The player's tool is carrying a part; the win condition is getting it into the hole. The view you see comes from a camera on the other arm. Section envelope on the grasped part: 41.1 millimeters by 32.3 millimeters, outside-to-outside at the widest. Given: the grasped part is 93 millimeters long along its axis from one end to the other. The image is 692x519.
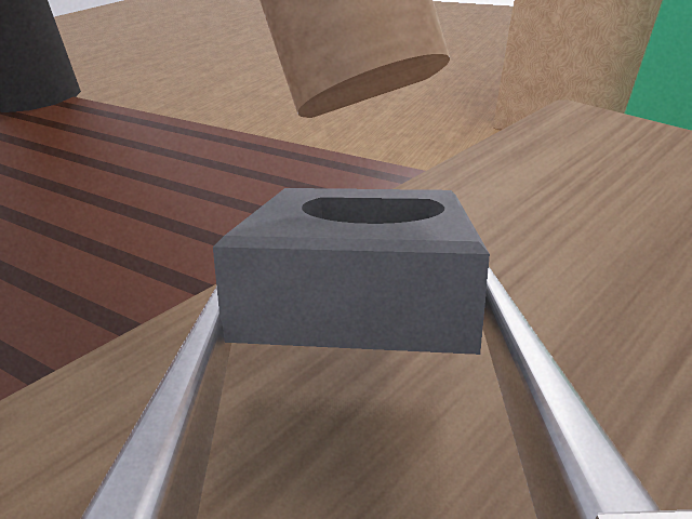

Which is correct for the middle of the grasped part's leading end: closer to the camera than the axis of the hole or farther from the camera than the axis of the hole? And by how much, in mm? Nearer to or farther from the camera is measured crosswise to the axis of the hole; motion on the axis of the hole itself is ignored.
Closer, 5 mm
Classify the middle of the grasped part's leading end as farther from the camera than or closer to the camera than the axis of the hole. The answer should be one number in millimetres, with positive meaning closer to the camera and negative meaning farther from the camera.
5
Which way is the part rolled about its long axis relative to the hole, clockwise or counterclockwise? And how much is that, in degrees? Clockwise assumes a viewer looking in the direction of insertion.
Counterclockwise, 10°
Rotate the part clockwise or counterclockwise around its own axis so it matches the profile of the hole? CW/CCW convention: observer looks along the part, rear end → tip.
Clockwise
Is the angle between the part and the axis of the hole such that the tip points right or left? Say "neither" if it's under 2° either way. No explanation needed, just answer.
Right
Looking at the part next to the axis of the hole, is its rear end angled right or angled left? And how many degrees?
Left, 18°
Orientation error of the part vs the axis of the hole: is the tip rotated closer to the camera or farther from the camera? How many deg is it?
Closer, 10°
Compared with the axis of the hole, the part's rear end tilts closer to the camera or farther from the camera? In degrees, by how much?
Farther, 10°
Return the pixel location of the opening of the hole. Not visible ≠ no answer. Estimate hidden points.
(372, 206)
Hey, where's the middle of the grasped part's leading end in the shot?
(372, 88)
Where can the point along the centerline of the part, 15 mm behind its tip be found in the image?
(354, 31)
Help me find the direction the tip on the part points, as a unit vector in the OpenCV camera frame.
[0.31, 0.94, 0.12]
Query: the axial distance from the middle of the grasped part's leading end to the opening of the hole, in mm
32 mm
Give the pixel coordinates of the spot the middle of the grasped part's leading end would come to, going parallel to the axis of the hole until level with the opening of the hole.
(371, 209)
